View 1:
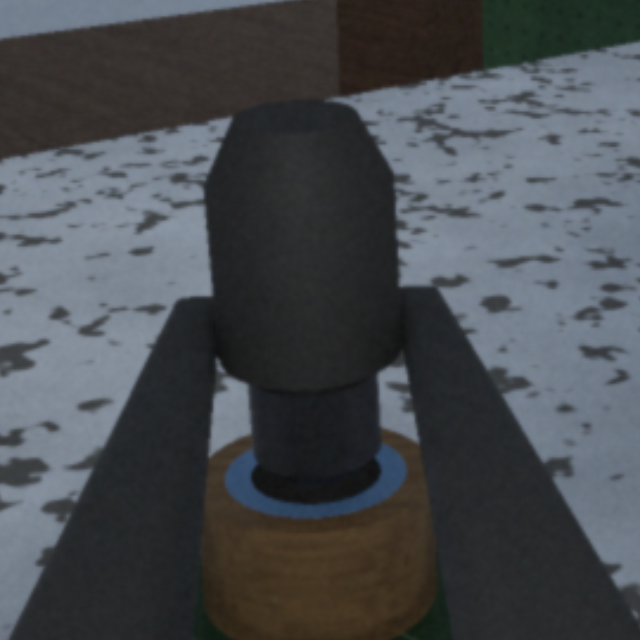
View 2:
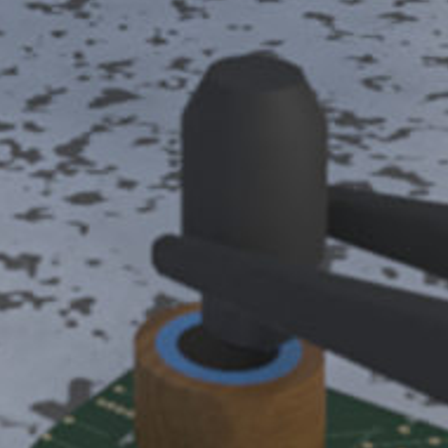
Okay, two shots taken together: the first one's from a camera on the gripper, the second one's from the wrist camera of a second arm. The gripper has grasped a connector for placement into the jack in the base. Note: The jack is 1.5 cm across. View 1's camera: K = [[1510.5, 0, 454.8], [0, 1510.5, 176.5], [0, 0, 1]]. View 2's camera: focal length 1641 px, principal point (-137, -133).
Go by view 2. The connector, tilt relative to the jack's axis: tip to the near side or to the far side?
Far side

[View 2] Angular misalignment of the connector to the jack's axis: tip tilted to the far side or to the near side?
Far side

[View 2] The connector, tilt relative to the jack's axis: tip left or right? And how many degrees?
1° left

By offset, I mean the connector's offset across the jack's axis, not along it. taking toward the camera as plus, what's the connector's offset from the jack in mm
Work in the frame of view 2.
+1.5 mm

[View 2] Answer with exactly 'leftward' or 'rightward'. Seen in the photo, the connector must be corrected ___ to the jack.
leftward

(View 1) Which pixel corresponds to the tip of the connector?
(318, 462)

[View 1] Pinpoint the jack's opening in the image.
(316, 473)

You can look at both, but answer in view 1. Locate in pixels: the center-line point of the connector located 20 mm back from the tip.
(307, 298)

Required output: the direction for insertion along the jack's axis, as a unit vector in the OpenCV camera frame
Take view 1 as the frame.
[0.01, 0.96, 0.28]

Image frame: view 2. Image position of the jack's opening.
(227, 345)

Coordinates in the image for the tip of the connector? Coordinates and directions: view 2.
(250, 333)

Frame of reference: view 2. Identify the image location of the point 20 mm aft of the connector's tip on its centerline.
(252, 207)

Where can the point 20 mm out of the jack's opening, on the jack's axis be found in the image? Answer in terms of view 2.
(227, 219)

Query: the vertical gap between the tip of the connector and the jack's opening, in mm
3.1

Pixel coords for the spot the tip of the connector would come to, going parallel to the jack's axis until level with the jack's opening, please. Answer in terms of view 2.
(251, 352)

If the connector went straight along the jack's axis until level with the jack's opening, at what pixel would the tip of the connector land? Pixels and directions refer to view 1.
(319, 487)
